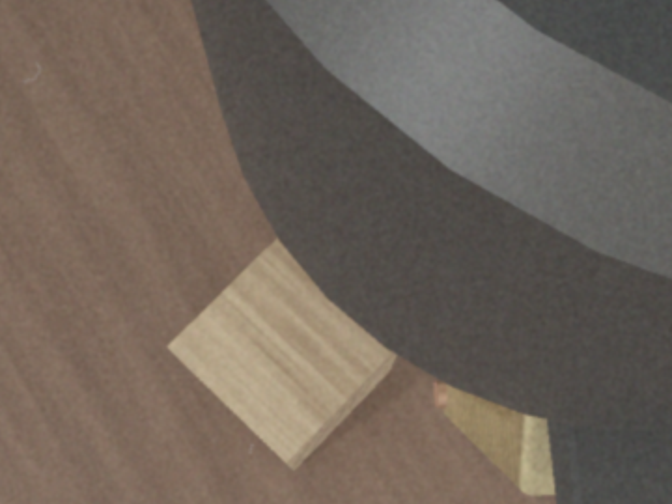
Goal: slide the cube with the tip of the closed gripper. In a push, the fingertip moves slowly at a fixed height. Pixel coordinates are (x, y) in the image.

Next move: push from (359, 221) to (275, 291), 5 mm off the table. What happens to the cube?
It slides, and turns counterclockwise by about 30° (seen from above).
